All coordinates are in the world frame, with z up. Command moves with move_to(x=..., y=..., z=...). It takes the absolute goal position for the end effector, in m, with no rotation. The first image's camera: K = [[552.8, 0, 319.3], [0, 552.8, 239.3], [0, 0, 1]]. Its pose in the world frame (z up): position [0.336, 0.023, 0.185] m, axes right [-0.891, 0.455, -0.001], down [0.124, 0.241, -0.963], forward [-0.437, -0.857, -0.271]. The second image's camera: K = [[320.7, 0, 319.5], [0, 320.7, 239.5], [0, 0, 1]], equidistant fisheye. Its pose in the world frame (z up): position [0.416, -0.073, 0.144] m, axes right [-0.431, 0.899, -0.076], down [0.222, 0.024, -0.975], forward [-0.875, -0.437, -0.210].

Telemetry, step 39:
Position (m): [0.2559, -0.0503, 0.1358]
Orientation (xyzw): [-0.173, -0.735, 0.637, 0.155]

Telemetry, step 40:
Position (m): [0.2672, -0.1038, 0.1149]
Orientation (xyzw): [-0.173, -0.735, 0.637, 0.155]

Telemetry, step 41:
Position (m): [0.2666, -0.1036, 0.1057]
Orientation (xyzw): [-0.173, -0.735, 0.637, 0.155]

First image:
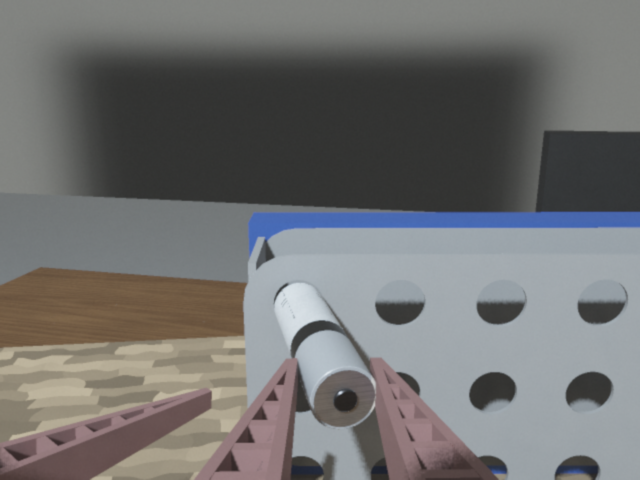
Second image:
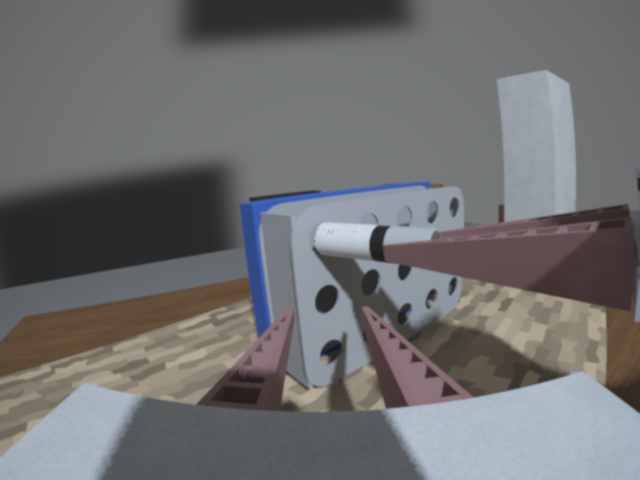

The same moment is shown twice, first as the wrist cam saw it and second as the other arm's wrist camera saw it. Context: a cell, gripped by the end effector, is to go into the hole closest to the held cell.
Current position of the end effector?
[0.2666, -0.1036, 0.1057]

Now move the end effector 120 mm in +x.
move_to(x=0.3866, y=-0.1036, z=0.1057)

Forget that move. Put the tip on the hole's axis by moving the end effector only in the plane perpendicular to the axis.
move_to(x=0.2666, y=-0.1036, z=0.1057)
